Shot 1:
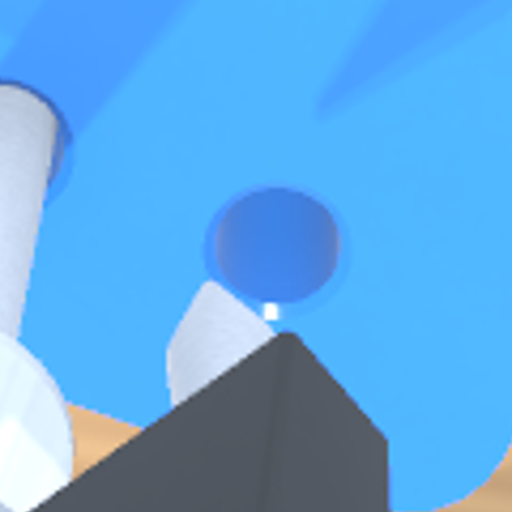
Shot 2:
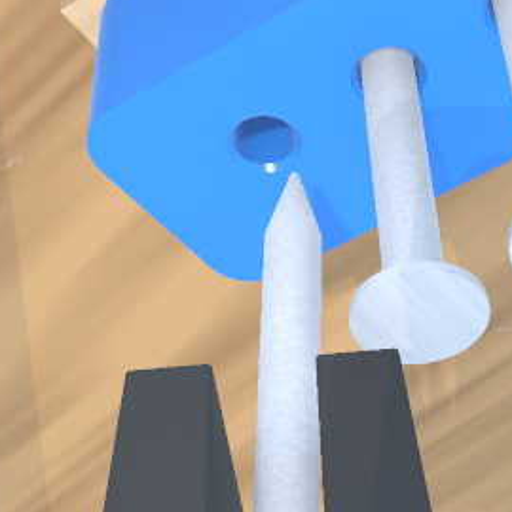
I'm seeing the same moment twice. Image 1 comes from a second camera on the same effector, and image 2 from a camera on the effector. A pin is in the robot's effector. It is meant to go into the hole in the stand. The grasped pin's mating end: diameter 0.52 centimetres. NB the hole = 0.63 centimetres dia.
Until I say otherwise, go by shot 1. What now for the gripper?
Tilt the pin's tail end 5.9° left, pivoting on its tip. Move the pin 3.3 mm right and 1.1 mm farther from the camera. Then push it straight in.
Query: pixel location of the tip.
(209, 287)
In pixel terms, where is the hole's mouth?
(277, 251)
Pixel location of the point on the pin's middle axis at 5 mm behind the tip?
(218, 332)
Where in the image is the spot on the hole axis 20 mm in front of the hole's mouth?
(275, 439)
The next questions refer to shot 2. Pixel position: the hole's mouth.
(264, 144)
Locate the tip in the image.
(294, 175)
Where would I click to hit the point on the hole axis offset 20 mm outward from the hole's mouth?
(268, 290)
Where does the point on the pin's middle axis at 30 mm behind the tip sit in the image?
(287, 445)
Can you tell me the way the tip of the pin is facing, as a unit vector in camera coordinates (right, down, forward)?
[-0.08, -0.80, 0.59]
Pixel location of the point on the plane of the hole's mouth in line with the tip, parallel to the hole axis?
(292, 128)
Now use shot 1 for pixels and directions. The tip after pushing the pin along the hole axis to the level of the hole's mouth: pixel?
(213, 229)
